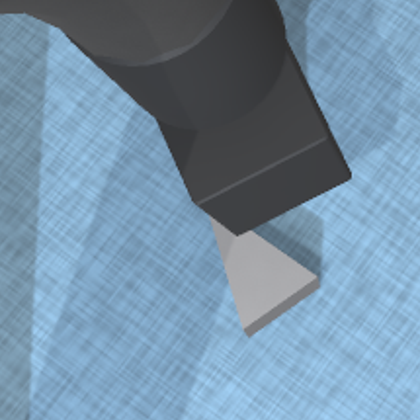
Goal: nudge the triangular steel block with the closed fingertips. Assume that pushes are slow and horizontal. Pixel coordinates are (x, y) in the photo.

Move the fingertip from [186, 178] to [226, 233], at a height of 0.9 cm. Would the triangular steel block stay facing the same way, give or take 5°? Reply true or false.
true

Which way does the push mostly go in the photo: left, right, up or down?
down
